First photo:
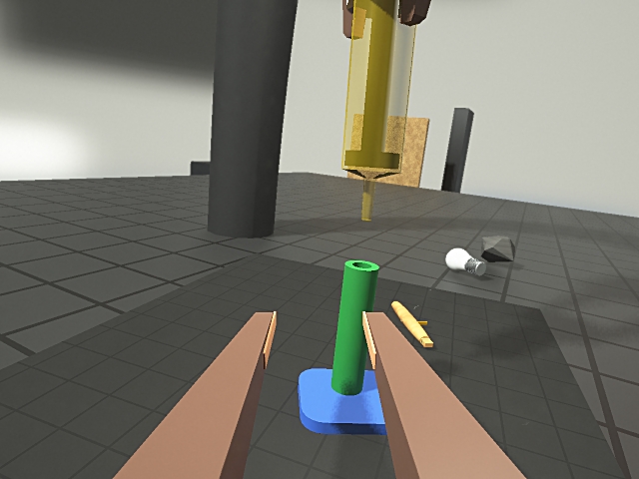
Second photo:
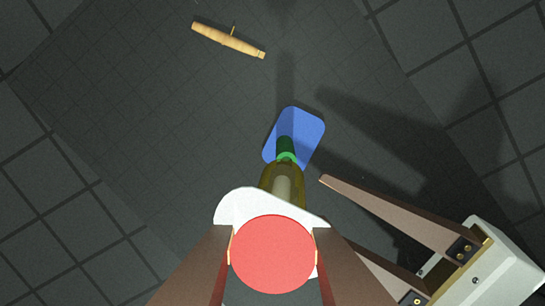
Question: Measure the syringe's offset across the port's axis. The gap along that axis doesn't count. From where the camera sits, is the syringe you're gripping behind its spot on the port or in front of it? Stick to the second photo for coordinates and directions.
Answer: In front

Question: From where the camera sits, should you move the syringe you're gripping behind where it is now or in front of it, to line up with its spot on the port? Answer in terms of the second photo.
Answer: Behind

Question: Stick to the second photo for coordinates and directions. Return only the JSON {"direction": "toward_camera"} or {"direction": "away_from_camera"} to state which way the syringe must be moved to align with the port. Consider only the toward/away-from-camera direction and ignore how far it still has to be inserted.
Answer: {"direction": "away_from_camera"}

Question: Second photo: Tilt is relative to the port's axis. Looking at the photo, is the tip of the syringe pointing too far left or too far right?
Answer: It's pointing too far right.

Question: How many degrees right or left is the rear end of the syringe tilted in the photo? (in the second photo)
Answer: 3° left.

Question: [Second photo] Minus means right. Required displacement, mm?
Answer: -2 mm

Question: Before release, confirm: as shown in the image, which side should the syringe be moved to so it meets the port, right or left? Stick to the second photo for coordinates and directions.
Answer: Right

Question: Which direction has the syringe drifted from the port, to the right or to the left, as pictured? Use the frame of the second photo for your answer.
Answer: It has drifted to the left.
